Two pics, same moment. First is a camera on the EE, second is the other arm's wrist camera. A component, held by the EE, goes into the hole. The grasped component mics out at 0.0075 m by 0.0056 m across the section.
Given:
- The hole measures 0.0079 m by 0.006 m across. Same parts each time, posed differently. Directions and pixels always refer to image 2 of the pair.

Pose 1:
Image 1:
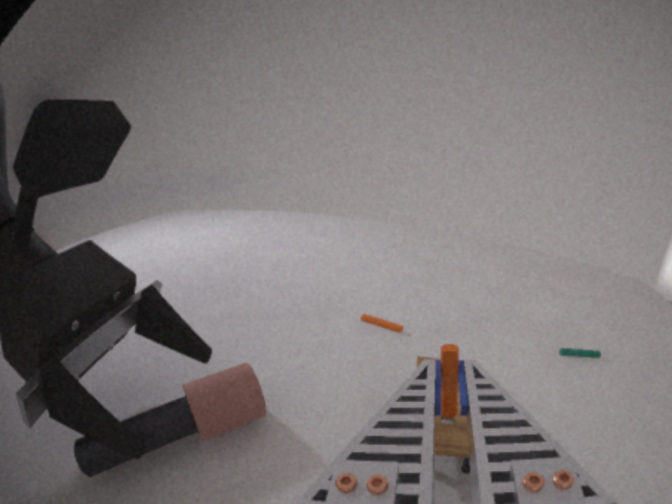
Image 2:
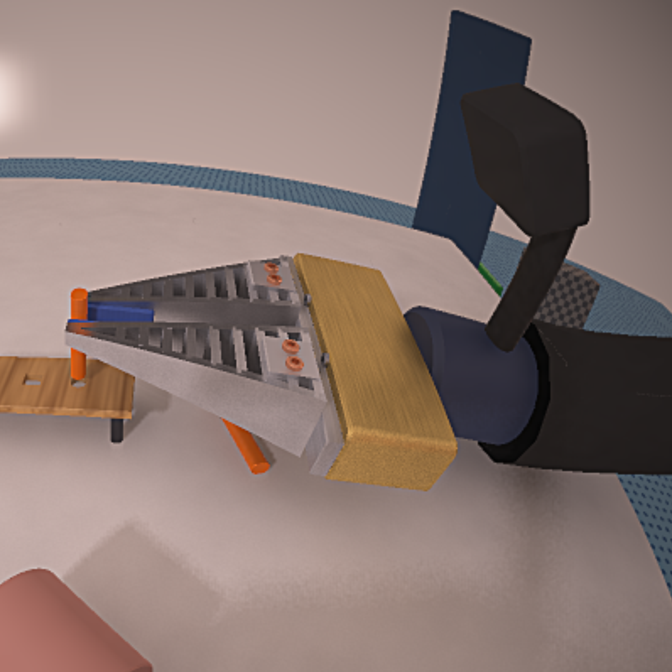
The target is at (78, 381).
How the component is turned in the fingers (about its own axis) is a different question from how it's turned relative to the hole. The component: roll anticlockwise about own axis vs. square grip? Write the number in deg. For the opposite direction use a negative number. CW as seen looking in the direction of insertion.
0
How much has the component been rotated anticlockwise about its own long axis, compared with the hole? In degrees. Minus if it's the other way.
0
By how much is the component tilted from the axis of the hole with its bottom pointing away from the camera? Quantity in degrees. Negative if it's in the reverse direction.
10
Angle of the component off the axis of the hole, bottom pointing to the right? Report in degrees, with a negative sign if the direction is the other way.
-2
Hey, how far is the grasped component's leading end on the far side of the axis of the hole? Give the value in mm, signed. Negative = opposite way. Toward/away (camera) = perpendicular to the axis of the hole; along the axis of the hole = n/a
0.0

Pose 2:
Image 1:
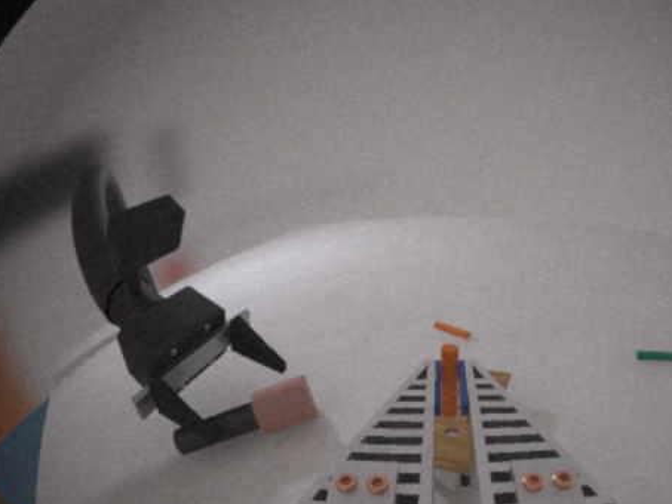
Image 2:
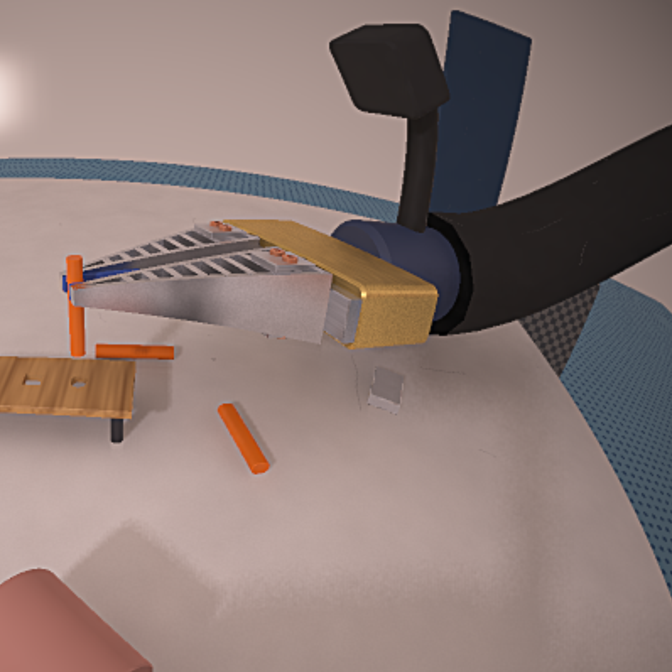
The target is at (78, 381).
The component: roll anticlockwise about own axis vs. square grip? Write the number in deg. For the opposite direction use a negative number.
-12
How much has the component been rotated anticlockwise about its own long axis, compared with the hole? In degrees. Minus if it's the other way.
10
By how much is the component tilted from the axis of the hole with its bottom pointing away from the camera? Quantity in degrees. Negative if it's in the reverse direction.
-6
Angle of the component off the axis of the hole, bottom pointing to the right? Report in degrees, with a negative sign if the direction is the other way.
0
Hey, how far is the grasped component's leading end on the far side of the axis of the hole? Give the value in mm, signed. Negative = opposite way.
-0.1

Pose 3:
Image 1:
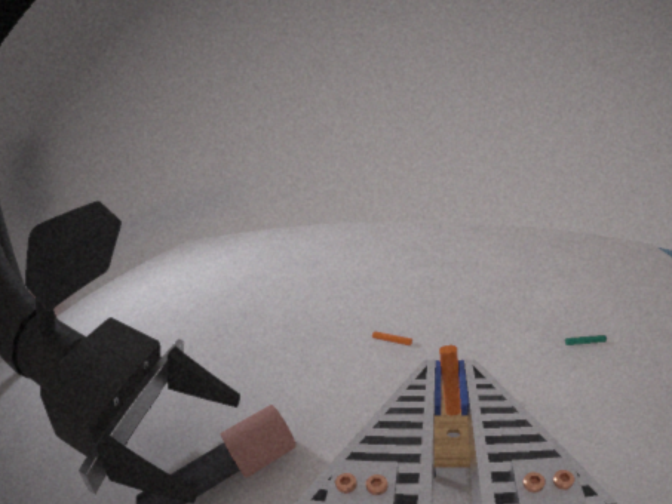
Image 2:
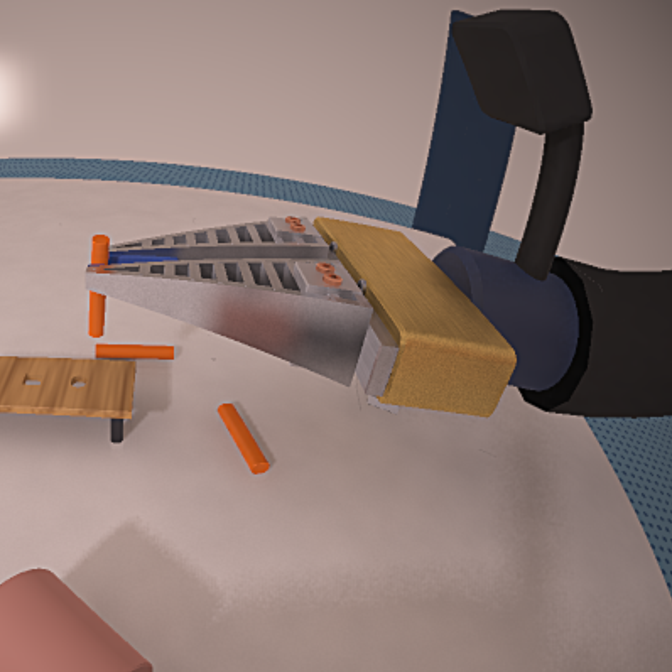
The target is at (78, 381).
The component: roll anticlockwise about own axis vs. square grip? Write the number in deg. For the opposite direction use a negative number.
6
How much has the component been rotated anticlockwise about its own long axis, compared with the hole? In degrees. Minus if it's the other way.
5
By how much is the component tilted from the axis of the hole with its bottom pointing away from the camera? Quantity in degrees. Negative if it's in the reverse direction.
5
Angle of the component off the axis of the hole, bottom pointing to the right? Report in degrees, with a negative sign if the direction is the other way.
-3
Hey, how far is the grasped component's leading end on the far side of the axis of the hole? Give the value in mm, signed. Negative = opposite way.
-1.8

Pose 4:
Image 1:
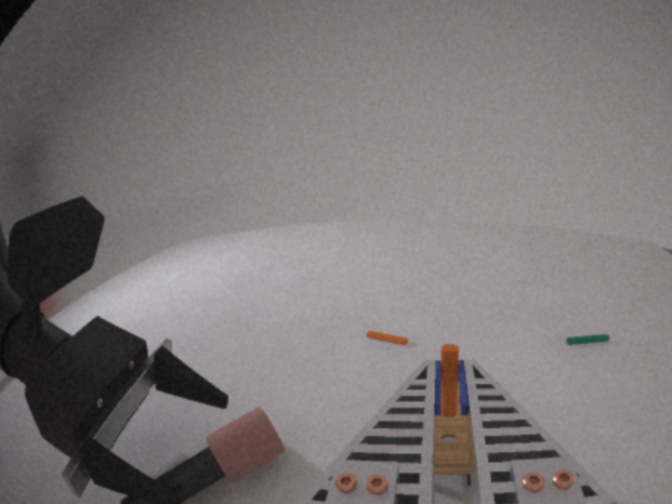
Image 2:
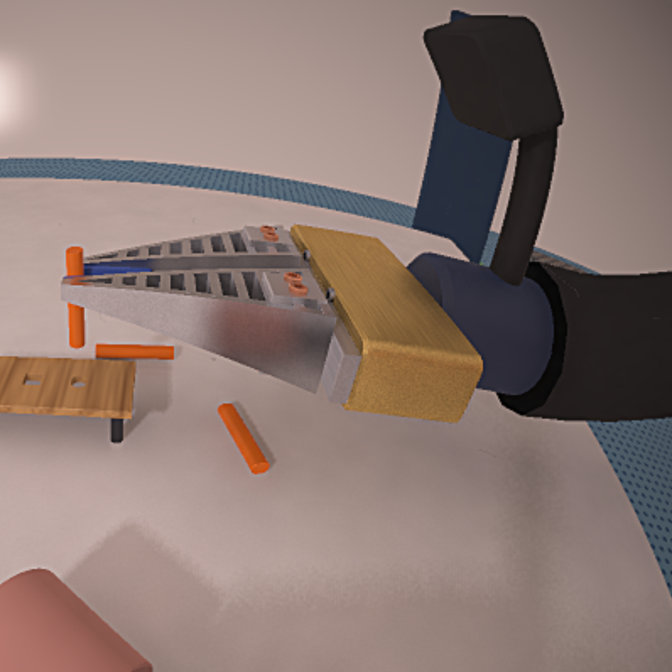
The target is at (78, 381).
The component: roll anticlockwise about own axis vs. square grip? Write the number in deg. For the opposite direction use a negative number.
0
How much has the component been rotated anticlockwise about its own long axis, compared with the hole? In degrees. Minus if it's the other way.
0
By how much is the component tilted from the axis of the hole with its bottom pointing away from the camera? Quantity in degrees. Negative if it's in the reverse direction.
0
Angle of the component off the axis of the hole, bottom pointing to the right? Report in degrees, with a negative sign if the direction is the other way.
0
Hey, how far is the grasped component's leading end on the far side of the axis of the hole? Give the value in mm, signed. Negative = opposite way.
0.0

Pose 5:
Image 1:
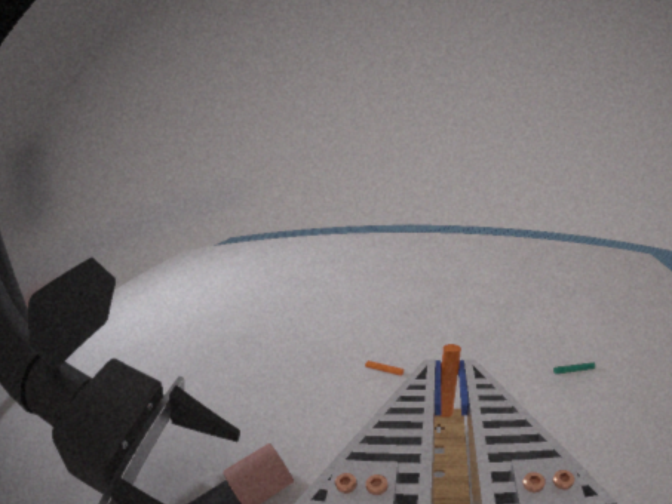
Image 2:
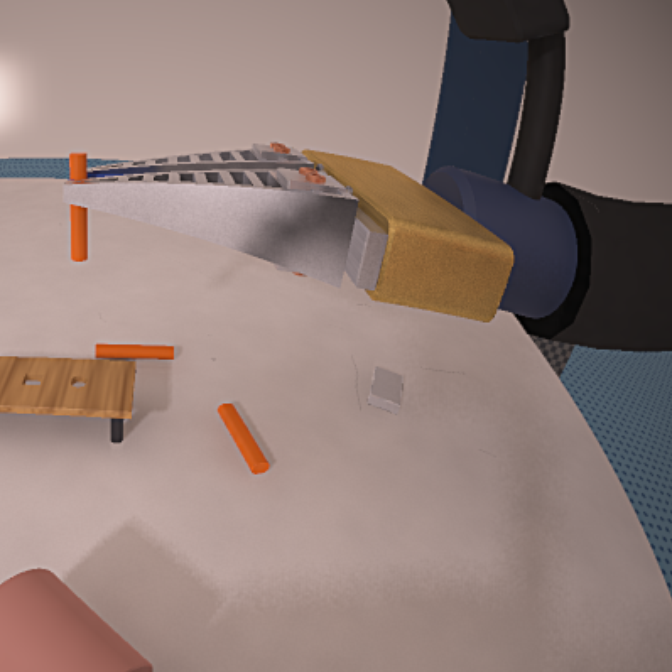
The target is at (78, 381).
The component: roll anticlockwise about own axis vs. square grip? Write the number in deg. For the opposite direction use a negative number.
6
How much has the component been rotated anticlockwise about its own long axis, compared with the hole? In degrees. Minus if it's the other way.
6
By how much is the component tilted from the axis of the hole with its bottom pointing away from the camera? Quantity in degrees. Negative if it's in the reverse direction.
-5
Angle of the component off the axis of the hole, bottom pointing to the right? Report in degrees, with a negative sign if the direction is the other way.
-1
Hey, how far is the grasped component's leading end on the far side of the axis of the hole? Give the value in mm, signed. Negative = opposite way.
3.6

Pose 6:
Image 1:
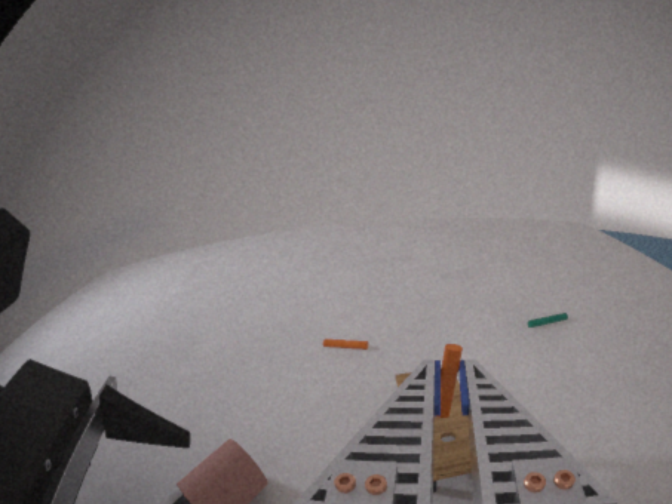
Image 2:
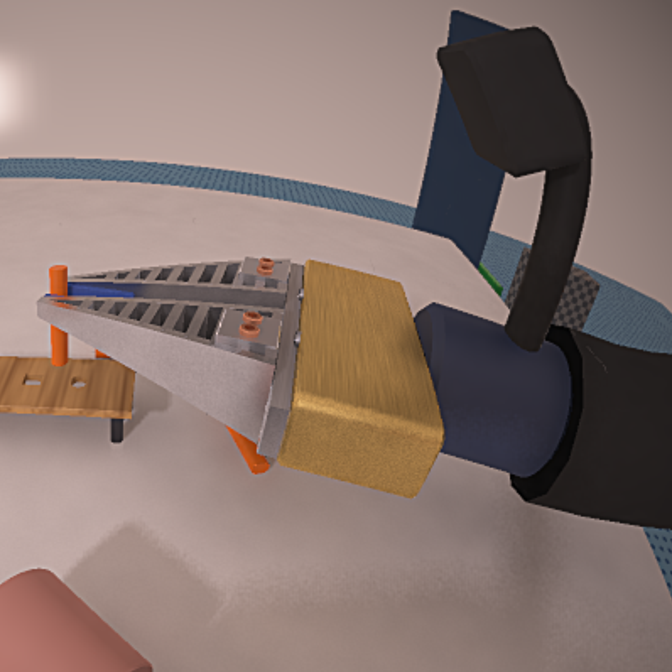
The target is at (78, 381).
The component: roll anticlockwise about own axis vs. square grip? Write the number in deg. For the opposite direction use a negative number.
0
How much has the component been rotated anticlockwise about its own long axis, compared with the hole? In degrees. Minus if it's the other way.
-14
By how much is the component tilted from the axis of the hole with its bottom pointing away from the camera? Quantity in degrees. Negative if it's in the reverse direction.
-8
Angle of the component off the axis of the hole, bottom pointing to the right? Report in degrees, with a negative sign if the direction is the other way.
-2
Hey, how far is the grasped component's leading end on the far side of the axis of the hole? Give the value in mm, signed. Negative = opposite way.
-0.4
